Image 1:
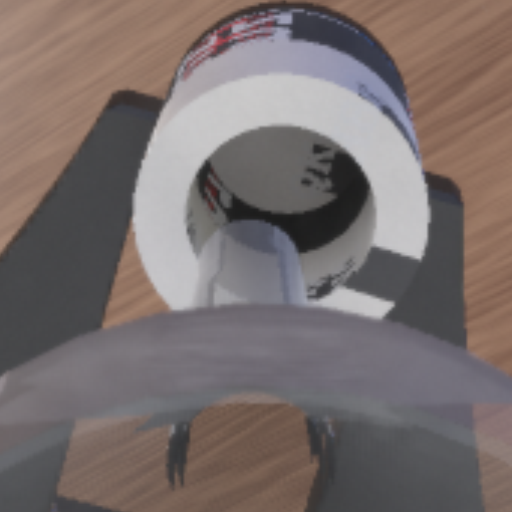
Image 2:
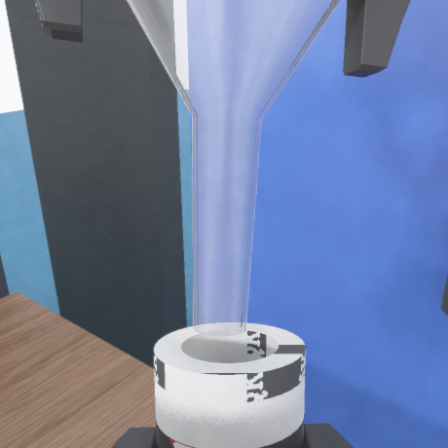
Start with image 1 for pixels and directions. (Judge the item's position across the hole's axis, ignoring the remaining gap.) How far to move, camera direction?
3.8 mm toward the camera.

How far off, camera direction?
3.8 mm too far from the camera.

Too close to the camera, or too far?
Too far.

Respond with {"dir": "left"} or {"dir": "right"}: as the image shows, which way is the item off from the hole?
{"dir": "left"}

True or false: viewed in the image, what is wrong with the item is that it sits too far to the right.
False

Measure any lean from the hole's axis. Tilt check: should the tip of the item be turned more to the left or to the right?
right

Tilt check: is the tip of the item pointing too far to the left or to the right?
left

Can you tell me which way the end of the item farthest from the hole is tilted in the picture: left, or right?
Right
